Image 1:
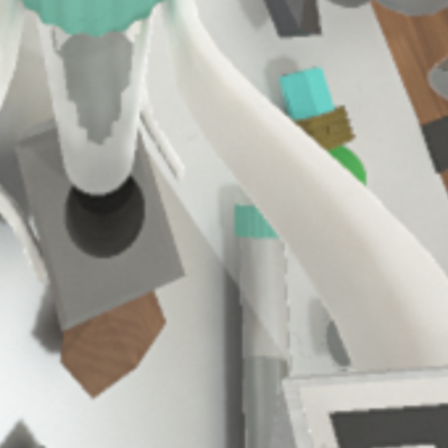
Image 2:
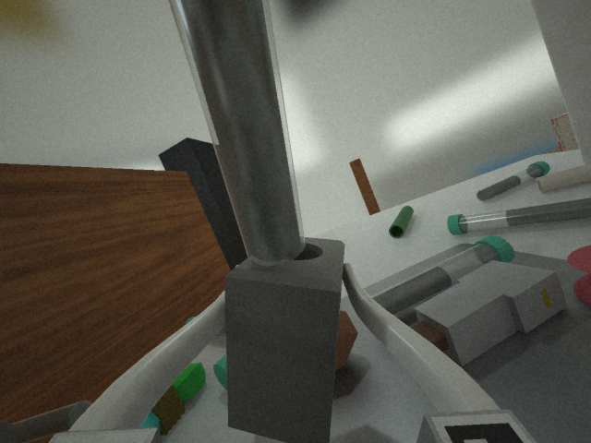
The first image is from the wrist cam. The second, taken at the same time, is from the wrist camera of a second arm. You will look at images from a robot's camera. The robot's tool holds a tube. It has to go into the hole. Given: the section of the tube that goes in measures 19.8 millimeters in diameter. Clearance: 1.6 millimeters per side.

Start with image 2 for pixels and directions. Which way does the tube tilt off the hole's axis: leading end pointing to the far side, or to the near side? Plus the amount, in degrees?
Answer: far side, 18 degrees

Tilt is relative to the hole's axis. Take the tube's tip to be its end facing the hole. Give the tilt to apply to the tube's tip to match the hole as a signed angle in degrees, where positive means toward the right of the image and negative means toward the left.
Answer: -11°

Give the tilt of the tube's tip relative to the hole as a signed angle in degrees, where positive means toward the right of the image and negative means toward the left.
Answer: +11°

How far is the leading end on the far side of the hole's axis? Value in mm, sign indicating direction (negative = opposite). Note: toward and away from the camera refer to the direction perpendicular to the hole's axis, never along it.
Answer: -13.3
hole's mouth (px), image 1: [104, 211]
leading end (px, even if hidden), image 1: [98, 155]
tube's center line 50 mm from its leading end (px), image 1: [97, 96]
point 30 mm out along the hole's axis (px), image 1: [106, 237]
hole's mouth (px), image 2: [294, 250]
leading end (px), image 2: [276, 248]
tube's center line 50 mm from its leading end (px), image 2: [237, 76]
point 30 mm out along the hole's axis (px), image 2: [297, 174]
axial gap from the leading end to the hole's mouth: 4.7 mm
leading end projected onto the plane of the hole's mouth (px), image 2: [276, 262]
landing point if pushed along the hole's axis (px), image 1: [98, 153]

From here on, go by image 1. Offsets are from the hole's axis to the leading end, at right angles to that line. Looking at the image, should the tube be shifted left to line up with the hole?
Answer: No

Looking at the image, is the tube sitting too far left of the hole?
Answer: Yes

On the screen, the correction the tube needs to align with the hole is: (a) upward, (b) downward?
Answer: (b) downward

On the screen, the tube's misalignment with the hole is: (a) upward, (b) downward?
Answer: (a) upward
